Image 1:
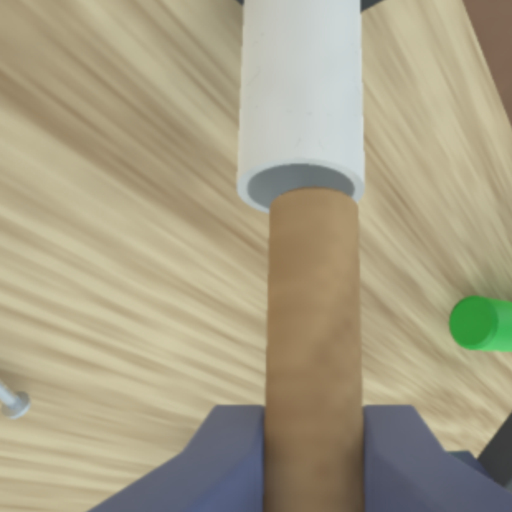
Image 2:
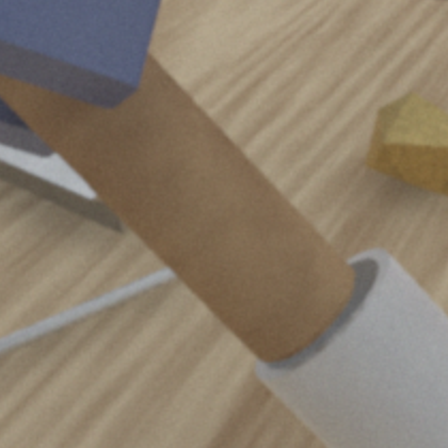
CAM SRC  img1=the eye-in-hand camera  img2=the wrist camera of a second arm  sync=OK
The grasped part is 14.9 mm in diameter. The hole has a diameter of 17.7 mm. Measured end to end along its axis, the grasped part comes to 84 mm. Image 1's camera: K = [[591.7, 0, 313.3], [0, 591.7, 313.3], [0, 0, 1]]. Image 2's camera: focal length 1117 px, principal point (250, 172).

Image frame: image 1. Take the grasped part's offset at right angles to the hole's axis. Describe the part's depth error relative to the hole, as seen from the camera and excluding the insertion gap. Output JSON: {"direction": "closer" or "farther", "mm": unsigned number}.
{"direction": "farther", "mm": 2.5}
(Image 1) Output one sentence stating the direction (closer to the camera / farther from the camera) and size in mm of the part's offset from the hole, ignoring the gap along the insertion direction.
The part is 2.5 mm farther from the camera.
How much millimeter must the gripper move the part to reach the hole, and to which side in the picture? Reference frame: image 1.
2.2 mm to the left
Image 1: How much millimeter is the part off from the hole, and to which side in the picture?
2.2 mm to the right
